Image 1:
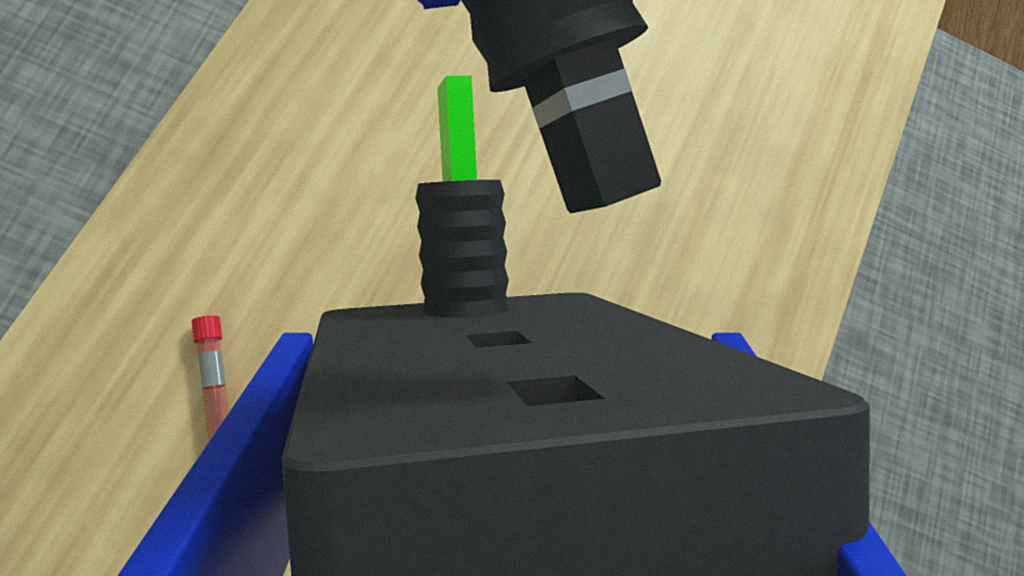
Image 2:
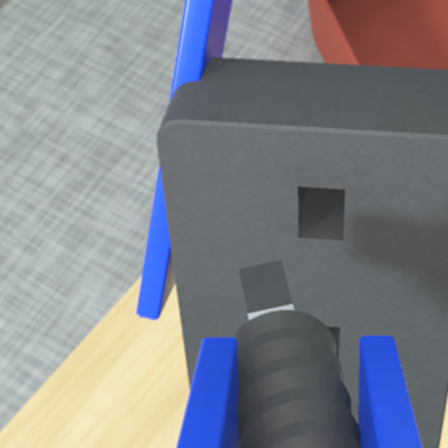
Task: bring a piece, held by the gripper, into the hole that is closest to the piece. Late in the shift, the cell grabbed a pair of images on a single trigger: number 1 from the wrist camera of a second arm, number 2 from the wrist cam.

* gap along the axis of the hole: 15 mm
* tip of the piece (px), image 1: [613, 200]
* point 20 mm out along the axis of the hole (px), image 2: [305, 322]
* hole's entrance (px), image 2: [321, 214]
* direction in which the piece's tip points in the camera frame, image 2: [-0.20, -0.70, 0.69]
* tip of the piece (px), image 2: [264, 285]
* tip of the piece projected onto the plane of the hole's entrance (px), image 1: [619, 384]
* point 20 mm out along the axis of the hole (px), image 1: [542, 135]
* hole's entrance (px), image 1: [552, 389]
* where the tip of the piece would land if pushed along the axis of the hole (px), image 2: [279, 208]
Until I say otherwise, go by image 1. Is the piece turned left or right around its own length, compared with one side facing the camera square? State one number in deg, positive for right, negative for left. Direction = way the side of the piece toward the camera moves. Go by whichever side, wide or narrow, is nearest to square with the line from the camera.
24
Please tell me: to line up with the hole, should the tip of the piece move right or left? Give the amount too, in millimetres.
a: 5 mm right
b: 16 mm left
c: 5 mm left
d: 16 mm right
c
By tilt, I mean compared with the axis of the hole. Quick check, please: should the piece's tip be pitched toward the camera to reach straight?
Yes
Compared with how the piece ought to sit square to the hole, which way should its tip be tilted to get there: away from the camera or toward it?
Toward it
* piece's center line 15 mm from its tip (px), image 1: [550, 13]
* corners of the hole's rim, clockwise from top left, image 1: [505, 381], [575, 375], [605, 398], [527, 406]
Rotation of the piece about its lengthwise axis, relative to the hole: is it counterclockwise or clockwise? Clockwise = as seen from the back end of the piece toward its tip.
counterclockwise
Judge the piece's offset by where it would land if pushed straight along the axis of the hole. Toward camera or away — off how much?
1 mm away from the camera.
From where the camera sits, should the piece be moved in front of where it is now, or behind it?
in front
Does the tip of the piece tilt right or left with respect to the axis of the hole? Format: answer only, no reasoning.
right
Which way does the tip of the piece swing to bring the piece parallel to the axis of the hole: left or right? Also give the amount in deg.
left, 17°
